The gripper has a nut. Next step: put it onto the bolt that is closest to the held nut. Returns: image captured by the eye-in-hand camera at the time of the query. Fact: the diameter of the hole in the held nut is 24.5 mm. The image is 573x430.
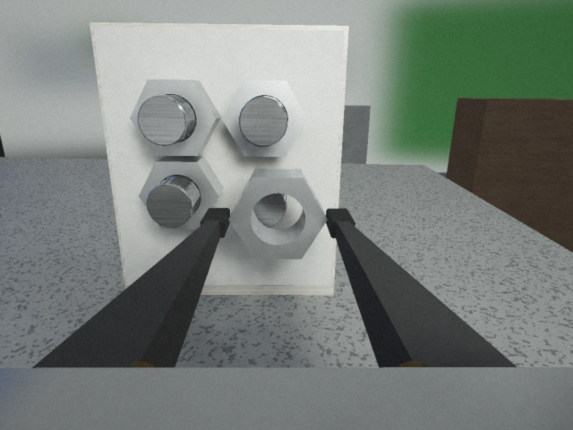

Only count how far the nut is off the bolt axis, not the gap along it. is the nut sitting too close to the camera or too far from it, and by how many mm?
too close to the camera, 1 mm
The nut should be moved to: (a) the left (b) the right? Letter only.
a
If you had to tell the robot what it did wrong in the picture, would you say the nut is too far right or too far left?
I'd say it's too far right.
